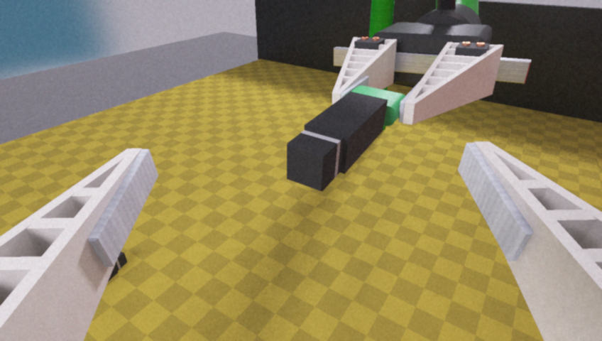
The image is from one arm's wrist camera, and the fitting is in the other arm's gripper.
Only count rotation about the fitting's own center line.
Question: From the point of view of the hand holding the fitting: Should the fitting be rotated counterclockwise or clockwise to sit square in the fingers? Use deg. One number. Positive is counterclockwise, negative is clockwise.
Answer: -5
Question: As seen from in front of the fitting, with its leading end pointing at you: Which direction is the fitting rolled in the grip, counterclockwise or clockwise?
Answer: Clockwise
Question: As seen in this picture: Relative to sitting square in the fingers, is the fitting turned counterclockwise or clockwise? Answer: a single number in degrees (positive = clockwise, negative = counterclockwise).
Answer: 5
